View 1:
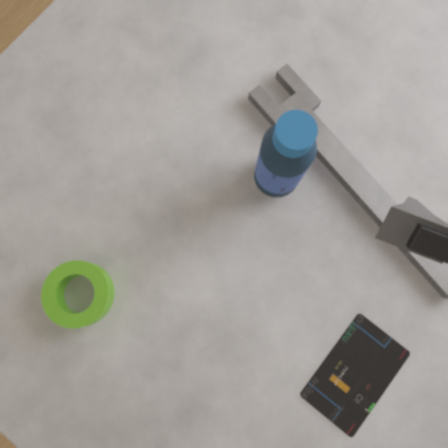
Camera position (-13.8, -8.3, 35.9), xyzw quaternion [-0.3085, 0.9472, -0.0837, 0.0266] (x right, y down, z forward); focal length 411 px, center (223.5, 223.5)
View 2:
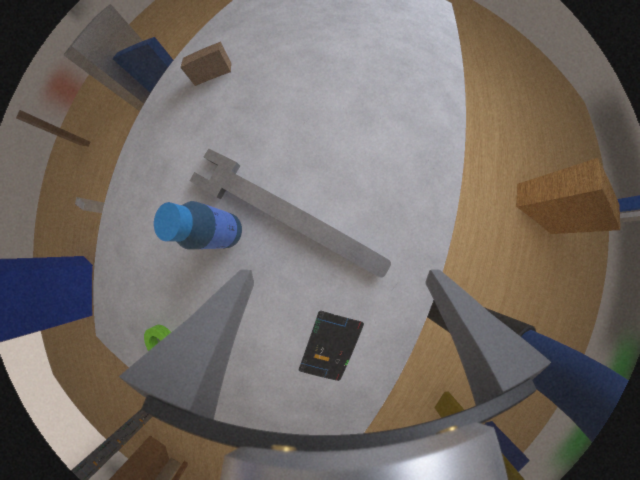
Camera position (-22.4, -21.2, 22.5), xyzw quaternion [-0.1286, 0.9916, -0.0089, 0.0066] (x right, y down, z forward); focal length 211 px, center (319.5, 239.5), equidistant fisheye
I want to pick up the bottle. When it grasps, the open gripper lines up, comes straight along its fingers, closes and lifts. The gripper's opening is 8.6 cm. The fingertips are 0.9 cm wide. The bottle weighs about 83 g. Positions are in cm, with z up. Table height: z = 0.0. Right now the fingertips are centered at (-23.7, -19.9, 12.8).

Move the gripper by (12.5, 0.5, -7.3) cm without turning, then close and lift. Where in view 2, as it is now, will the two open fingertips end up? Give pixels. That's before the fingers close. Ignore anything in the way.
(165, 231) and (240, 230)

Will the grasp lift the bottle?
Yes.
